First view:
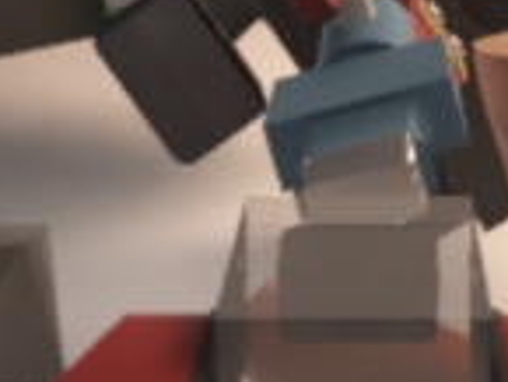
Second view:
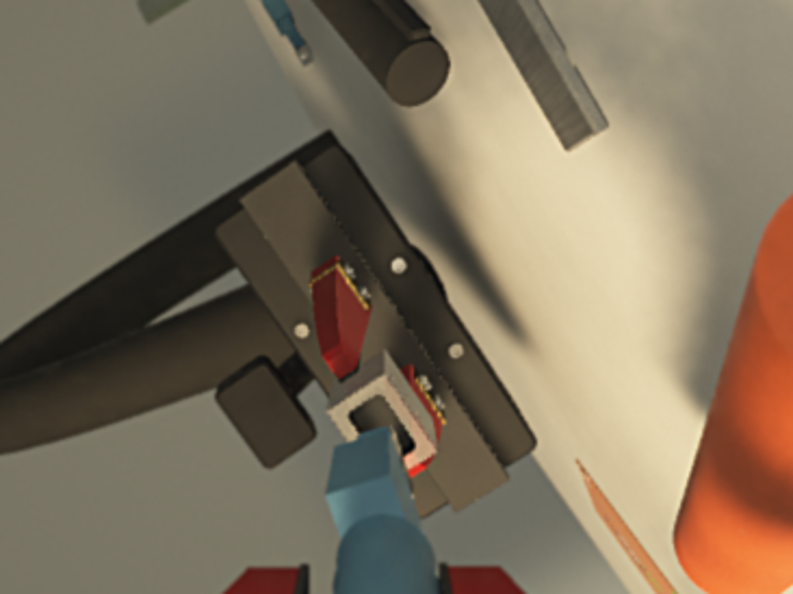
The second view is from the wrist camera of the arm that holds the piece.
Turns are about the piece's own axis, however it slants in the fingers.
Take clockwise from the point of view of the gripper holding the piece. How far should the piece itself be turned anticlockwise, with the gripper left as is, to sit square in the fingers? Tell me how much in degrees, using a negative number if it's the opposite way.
-18

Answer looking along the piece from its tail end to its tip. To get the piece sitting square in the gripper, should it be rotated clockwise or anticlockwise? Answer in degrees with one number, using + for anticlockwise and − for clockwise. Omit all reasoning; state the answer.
-18

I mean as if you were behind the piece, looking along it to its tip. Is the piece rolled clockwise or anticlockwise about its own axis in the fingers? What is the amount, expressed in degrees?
anticlockwise, 18°

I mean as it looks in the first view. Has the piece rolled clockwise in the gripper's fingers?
yes
